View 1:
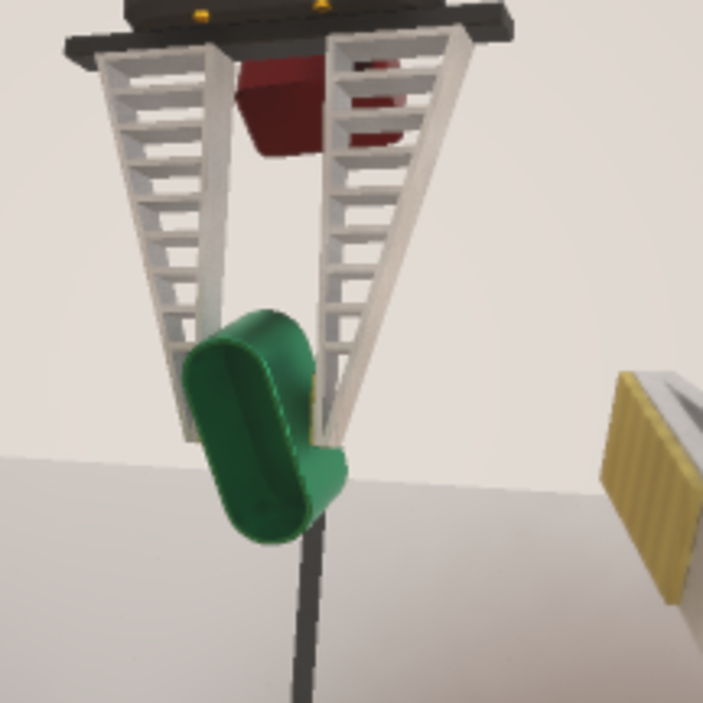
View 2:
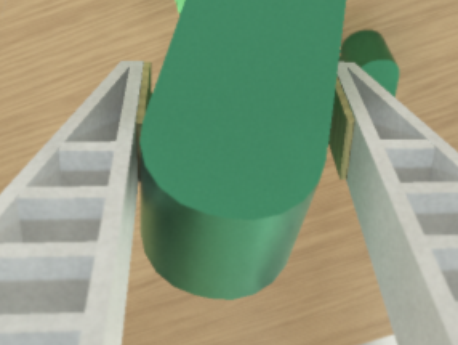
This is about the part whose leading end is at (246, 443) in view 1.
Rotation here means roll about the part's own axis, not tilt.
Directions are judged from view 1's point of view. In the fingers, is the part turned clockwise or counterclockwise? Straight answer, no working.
Counterclockwise

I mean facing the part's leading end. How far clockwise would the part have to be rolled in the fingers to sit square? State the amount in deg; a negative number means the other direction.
+13.4

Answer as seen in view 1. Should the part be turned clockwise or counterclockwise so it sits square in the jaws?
Clockwise

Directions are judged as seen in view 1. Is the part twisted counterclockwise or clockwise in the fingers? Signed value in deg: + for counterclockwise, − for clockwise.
+13.4
